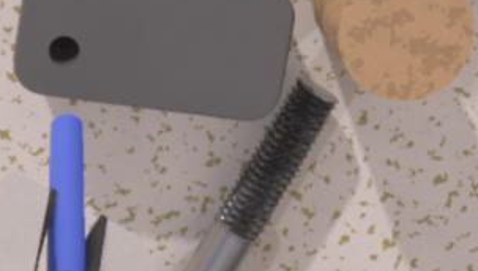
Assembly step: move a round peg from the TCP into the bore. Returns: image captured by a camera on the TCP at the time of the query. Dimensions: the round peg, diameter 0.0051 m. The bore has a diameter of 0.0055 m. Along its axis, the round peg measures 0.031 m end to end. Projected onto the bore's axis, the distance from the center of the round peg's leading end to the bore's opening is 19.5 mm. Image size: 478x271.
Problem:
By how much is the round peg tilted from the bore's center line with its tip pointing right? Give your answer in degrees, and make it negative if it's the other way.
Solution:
-3
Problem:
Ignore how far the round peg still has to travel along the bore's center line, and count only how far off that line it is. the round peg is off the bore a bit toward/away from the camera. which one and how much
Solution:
away, 6.9 mm
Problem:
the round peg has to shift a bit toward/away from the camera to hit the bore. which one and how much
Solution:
toward, 6.9 mm
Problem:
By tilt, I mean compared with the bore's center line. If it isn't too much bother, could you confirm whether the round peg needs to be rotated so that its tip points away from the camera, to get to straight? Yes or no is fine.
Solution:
Yes
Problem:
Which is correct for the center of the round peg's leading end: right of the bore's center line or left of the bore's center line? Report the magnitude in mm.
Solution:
1.5 mm right
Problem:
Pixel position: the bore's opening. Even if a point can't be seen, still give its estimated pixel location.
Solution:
(64, 50)
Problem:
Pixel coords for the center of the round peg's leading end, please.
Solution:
(66, 126)
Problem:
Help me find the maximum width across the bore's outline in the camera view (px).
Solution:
31
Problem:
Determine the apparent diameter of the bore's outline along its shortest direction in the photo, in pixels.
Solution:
30
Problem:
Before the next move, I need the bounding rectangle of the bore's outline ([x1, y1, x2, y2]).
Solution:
[48, 35, 79, 65]
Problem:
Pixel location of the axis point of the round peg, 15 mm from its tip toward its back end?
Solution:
(66, 194)
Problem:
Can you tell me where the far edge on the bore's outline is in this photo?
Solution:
(62, 65)
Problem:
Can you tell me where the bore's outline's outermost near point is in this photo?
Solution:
(65, 35)
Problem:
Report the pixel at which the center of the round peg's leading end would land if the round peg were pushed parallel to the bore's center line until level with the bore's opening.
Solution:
(69, 88)
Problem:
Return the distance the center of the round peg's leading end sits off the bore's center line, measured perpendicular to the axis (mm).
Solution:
7.1
